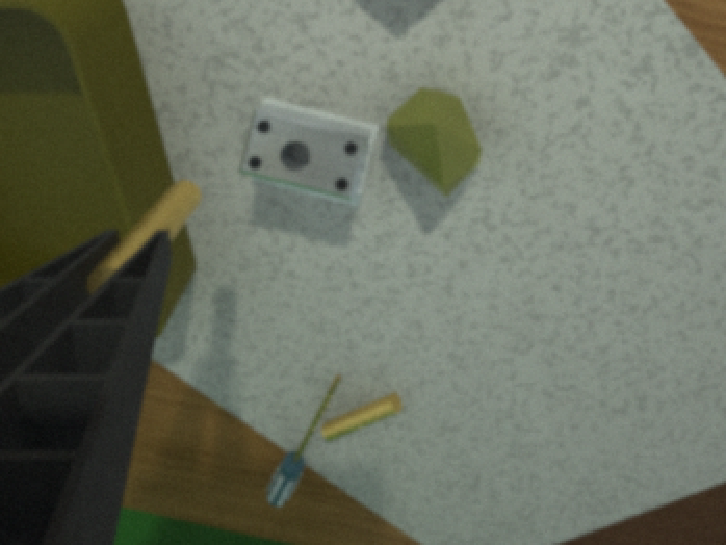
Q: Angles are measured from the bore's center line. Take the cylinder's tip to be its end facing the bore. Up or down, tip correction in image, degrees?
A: Down 12°
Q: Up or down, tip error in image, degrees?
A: Up 12°
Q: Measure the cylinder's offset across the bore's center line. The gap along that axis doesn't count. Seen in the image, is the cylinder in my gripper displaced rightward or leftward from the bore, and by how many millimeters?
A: Leftward, 26.9 mm
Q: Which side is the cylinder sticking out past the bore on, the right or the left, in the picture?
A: left
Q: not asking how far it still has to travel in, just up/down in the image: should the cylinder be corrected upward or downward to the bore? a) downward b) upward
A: b
